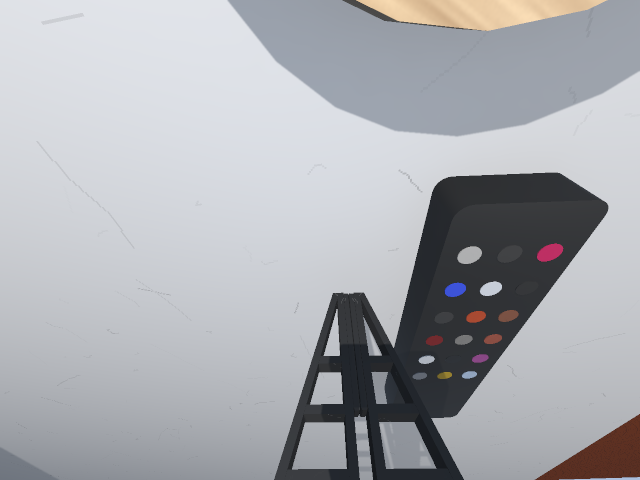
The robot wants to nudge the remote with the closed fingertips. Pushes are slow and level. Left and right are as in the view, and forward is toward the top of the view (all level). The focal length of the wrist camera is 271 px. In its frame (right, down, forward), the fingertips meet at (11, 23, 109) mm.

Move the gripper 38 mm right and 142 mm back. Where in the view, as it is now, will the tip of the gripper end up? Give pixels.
(386, 422)

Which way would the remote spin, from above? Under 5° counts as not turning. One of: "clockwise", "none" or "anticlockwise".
none

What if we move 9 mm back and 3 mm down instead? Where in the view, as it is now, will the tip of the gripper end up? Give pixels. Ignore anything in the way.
(346, 305)

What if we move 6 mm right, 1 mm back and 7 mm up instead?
(364, 314)

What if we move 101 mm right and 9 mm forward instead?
(614, 282)
